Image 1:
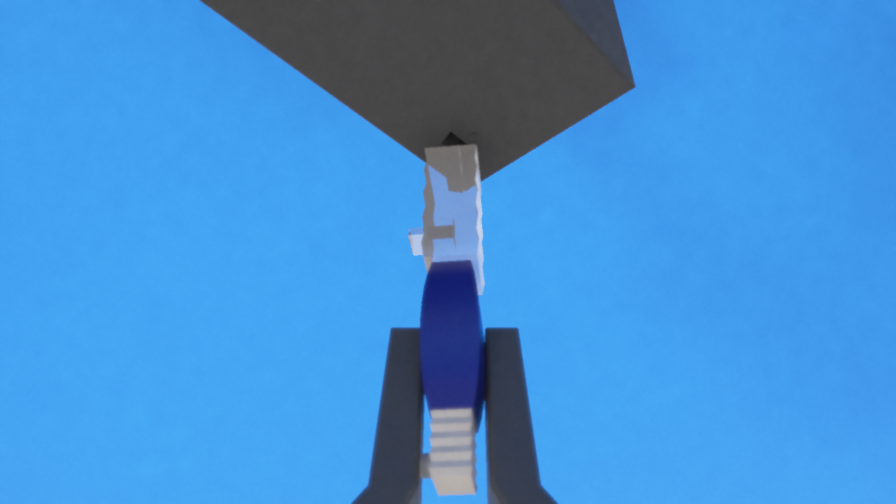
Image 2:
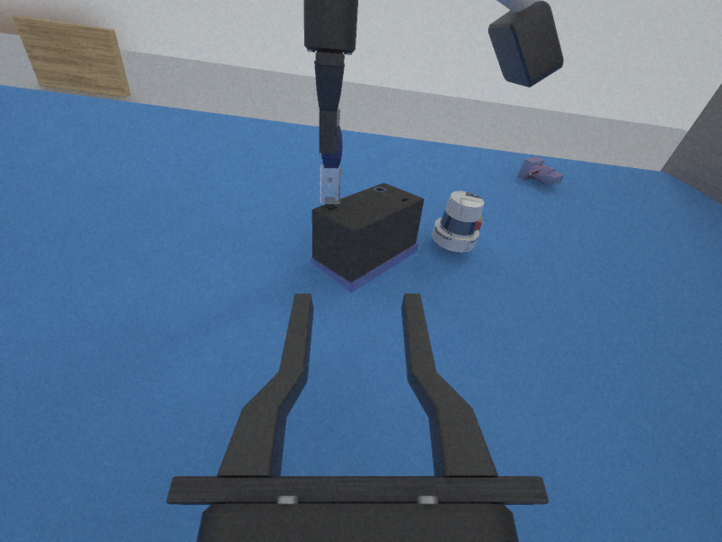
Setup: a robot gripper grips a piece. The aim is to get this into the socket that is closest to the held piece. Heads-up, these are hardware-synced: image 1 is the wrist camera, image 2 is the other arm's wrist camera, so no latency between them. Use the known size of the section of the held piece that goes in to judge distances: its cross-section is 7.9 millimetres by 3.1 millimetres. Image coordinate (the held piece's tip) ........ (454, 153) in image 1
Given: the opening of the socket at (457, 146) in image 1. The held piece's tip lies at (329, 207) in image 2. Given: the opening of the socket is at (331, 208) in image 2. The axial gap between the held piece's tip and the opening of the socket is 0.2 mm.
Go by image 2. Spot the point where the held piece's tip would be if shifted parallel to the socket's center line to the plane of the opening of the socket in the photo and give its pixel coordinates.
(329, 207)
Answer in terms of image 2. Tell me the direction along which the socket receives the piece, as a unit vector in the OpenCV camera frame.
[-0.06, 0.83, 0.56]
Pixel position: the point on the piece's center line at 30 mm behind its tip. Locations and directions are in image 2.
(330, 170)
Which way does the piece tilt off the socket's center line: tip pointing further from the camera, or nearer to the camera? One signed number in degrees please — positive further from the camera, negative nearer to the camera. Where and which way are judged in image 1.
1
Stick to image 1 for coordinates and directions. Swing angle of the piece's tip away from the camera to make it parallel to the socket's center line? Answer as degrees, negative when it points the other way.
-1
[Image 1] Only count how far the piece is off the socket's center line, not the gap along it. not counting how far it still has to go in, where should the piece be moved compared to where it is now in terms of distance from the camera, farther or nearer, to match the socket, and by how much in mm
nearer, 2 mm
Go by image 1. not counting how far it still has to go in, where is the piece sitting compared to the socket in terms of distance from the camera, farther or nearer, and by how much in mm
farther, 2 mm
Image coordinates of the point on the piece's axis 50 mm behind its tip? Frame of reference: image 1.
(454, 354)
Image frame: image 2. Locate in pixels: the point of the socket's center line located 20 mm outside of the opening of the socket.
(332, 184)
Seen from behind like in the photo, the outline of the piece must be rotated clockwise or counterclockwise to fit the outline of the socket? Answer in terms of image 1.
counterclockwise
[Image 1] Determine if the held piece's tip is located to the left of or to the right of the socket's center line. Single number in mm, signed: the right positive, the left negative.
-1
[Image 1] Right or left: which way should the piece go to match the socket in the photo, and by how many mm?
Right, 1 mm
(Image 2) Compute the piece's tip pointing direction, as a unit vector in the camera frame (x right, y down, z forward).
[-0.07, 0.84, 0.54]
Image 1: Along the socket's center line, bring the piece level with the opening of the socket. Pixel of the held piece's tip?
(454, 152)
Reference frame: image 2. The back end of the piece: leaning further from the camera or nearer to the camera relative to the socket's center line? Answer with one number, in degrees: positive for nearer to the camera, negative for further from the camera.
-1
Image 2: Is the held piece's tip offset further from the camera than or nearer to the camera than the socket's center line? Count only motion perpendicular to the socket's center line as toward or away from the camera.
further
